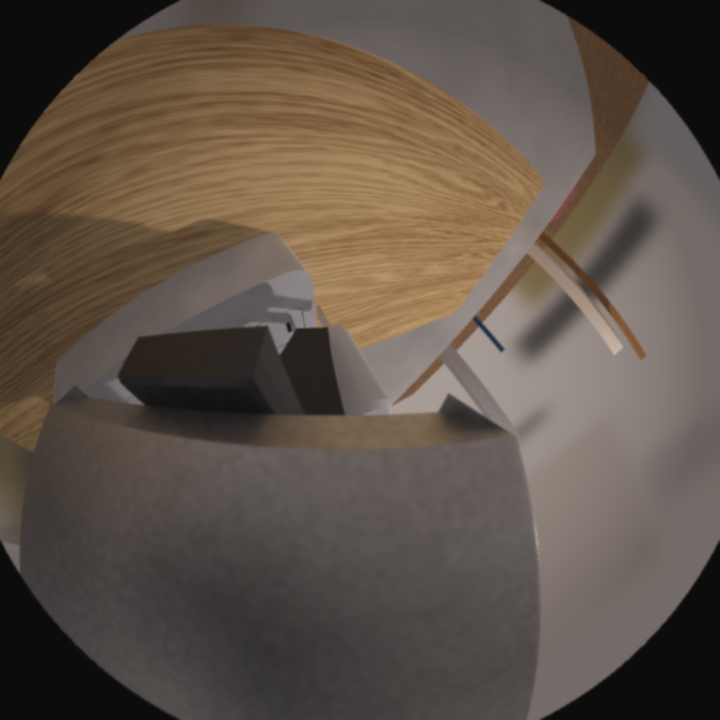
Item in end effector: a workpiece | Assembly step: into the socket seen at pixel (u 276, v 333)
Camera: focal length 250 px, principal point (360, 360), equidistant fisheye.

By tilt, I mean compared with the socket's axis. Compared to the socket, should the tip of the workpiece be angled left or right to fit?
Left.

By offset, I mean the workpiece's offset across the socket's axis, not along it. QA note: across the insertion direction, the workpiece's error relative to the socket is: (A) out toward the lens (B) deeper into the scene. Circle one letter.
A

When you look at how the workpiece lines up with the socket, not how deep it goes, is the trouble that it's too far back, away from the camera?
No

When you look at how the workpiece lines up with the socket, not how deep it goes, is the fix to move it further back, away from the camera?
Yes

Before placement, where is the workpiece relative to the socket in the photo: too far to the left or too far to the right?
It's too far to the right.

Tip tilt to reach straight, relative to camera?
13° toward the camera.

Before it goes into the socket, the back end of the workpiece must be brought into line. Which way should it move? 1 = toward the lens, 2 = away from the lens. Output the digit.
2
